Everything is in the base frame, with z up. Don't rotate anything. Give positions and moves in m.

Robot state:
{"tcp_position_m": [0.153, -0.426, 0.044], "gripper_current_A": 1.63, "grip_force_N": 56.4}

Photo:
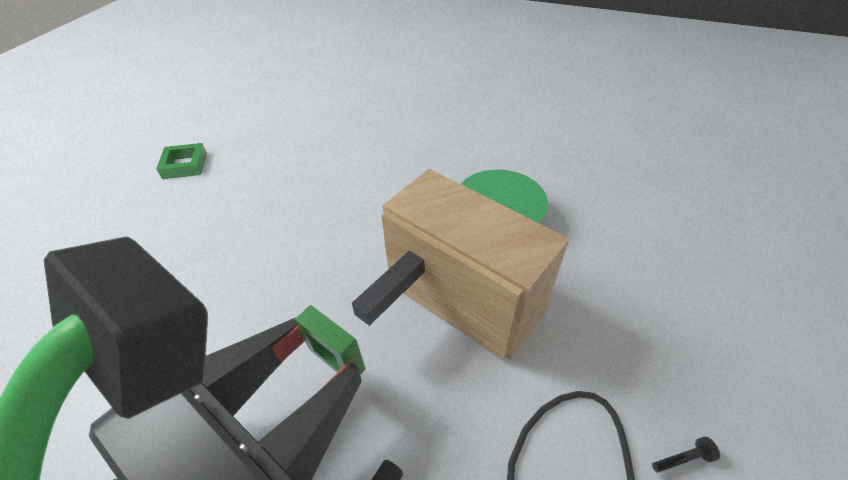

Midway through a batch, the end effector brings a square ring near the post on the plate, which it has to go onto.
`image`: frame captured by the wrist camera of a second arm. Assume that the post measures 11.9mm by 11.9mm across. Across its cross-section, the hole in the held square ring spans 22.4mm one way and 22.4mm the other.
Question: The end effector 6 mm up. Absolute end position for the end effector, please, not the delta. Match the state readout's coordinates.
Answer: [0.153, -0.426, 0.050]
